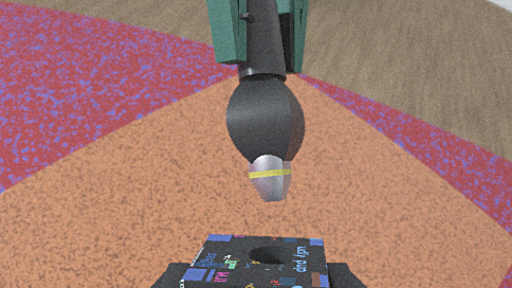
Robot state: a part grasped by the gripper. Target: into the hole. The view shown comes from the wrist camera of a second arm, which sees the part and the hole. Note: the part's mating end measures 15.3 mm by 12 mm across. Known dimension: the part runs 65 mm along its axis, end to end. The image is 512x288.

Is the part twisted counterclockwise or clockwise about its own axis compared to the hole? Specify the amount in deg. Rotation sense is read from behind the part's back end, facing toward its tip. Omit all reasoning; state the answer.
clockwise, 10 degrees
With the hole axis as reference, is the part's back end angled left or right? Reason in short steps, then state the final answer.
Tip at (276, 200)
50 mm back along its center line: (258, 44)
If it were straight, that would be at (279, 38)
The difference has a component of 21.6 px left
At about 3.29 px/mm, that's 21.6 / 3.29 = 6.6 mm
Its back end leans asin(6.6 / 50) = 8° that way, so its tip points right
Answer: left
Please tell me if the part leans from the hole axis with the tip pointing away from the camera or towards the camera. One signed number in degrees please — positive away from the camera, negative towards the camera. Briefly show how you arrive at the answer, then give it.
If it were straight, the part would be seen about 77° from end-on
It's seen about 87° from end-on
Its back end leans 87 - 77 = 10° away from the camera, so its tip points towards the camera
Answer: -10
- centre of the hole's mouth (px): (274, 254)
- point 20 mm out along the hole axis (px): (276, 193)
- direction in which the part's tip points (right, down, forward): [0.11, 0.98, 0.18]
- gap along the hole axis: 17.7 mm
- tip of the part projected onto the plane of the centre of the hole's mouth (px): (275, 254)
